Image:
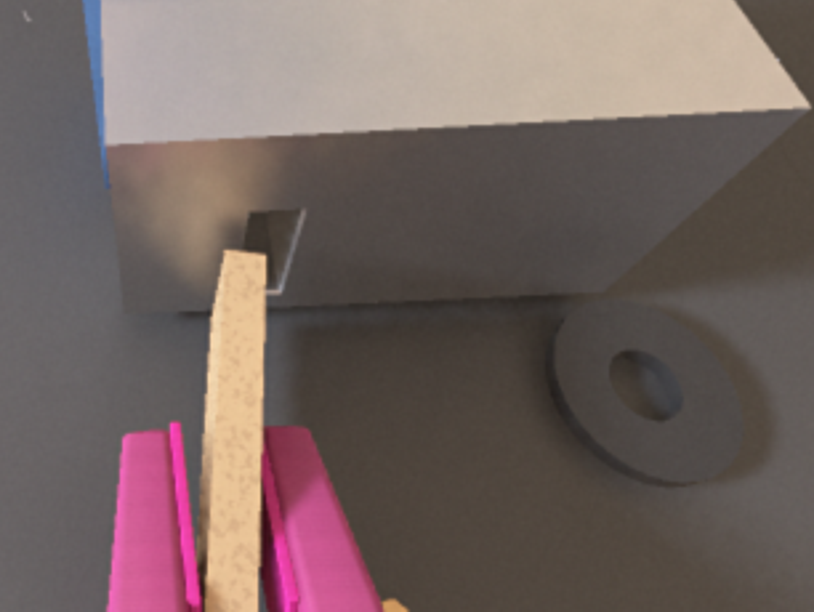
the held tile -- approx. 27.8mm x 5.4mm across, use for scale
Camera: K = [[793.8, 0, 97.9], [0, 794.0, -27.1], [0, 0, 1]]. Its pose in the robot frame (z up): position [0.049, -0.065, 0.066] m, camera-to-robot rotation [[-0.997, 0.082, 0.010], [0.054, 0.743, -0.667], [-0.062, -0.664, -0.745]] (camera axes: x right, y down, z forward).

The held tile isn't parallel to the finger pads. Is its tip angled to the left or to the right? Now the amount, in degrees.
11 degrees right

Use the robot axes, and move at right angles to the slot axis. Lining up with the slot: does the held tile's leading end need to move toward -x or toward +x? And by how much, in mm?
4.3 mm -x

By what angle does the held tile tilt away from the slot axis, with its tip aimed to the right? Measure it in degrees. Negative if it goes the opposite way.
11

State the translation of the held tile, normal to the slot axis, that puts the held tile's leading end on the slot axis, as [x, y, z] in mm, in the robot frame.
[-4.3, 0.1, 5.0]

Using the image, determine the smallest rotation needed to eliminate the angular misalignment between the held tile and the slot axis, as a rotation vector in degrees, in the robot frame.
[0, 0, 11]

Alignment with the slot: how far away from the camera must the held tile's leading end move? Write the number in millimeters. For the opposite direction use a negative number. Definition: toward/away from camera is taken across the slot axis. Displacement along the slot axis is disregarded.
-4.4

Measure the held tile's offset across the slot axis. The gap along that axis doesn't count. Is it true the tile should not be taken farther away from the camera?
Yes

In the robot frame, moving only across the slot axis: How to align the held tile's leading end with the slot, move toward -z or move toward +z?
+z
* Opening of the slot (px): (265, 256)
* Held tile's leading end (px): (236, 288)
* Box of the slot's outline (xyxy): [235, 210, 303, 294]
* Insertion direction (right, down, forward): [-0.02, -0.75, 0.67]
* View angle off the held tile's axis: 70 degrees
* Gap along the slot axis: 2.6 mm
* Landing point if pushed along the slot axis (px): (234, 271)
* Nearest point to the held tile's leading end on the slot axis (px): (268, 274)
